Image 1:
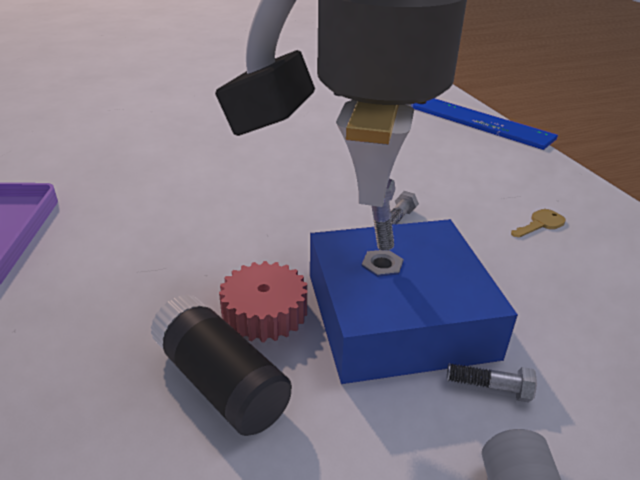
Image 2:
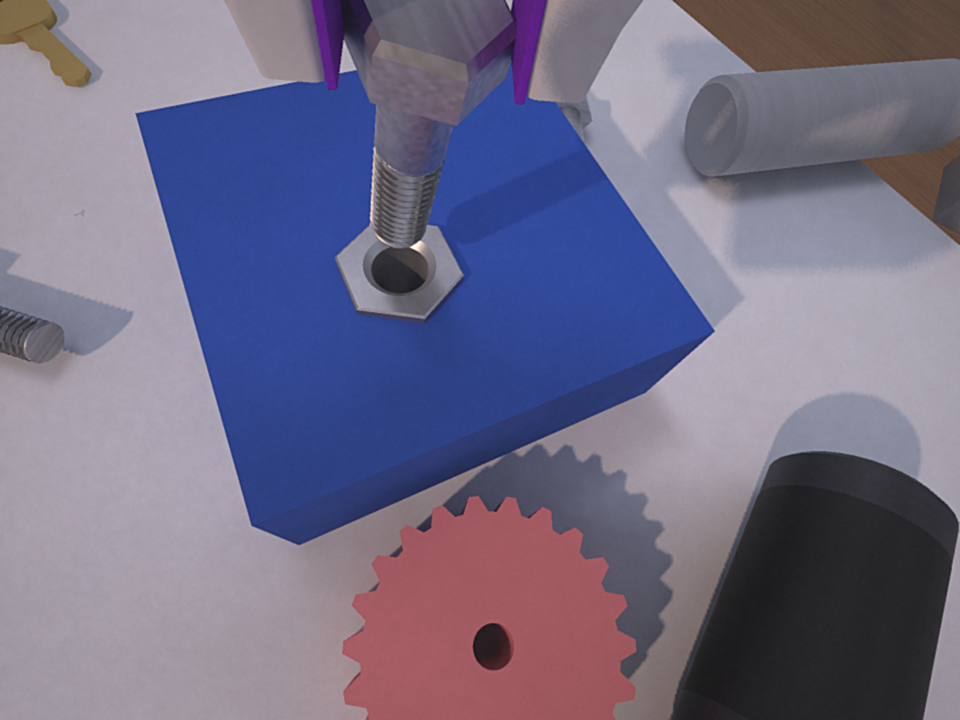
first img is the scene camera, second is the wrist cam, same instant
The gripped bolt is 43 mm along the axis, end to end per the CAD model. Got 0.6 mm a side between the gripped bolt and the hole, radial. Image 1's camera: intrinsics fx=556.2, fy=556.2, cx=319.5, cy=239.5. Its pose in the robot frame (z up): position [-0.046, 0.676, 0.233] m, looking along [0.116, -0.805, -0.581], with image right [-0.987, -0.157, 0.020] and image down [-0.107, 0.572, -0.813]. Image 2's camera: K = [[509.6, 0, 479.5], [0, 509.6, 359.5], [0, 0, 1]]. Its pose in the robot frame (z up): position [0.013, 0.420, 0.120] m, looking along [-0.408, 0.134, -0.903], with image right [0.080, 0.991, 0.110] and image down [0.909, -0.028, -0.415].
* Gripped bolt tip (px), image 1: (385, 245)
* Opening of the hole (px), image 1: (382, 261)
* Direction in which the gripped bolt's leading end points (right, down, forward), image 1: [0.17, 0.75, 0.64]
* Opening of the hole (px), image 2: (399, 264)
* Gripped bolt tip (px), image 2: (398, 224)
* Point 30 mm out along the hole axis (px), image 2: (393, 140)
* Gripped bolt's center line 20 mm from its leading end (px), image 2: (409, 151)
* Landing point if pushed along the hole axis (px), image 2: (400, 261)
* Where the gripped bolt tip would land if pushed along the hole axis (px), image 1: (384, 261)

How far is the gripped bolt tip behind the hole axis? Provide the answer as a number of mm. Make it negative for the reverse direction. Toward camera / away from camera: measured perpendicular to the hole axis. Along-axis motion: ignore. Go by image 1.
0

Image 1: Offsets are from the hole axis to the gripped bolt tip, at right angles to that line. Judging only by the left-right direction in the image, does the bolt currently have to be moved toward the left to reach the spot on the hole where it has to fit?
Yes

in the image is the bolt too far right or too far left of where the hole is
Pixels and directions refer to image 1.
too far right

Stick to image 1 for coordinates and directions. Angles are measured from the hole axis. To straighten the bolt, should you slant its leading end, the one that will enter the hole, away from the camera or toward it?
toward

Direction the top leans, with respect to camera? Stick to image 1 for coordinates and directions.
Toward the camera.

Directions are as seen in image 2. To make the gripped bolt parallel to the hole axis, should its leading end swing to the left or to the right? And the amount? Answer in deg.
6° right
